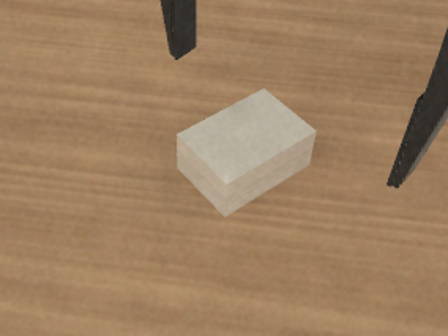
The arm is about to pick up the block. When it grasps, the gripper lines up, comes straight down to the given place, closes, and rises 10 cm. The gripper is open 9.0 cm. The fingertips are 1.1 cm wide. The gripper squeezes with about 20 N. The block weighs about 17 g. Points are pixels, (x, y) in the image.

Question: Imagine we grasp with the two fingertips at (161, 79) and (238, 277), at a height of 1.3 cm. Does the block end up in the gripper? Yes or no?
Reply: No
